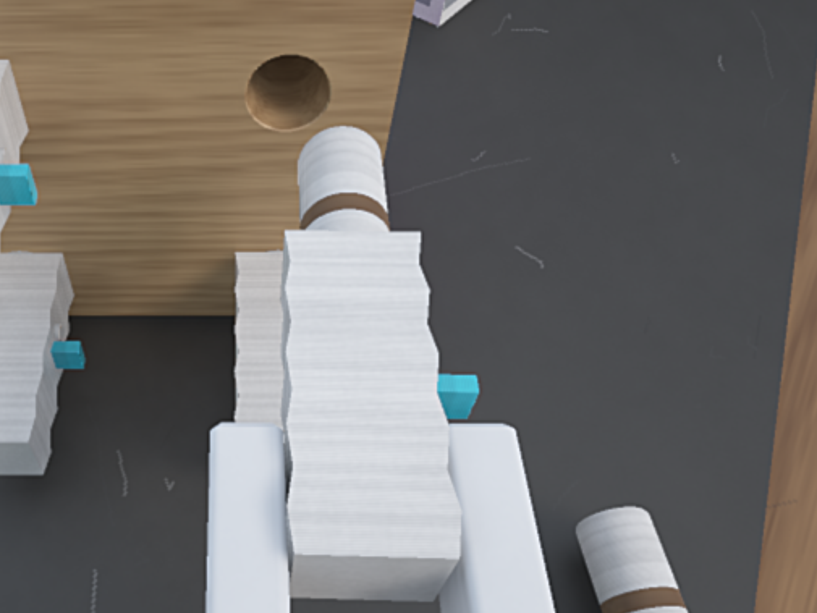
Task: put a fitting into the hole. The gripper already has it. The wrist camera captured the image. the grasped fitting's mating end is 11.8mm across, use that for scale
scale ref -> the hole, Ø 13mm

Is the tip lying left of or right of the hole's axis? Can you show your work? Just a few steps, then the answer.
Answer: Tip at [339, 160], hole at [287, 94]
Gap along the axis ≈ 15.6 mm
Pushed straight in, it lands at [332, 92]
Its miss has a component of 44.6 px right
Scale that way ≈ 6.53 px/mm
Offset = 44.6 / 6.53 = 6.8 mm
=> Right

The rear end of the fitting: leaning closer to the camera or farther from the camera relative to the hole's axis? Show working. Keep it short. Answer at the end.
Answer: If it were straight, the fitting would be seen about 40° from end-on
It's seen about 38° from end-on
Its rear end leans 40 - 38 = 2° closer to the camera, so its tip points farther from the camera
=> Closer

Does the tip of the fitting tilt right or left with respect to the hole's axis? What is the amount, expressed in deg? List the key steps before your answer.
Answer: Tip at [339, 160]
50 mm back along its center line: [359, 460]
If it were straight, that would be at [370, 466]
The difference has a component of 10.2 px left
At about 9.3 px/mm, that's 10.2 / 9.3 = 1.1 mm
Its rear end leans asin(1.1 / 50) = 1° that way, so its tip points right
=> Right, 1°

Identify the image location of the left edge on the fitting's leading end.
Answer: [300, 164]

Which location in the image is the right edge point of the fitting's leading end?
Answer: [378, 155]

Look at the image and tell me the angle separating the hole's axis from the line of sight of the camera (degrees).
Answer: 35°

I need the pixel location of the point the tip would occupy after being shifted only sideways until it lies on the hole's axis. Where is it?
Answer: [291, 162]
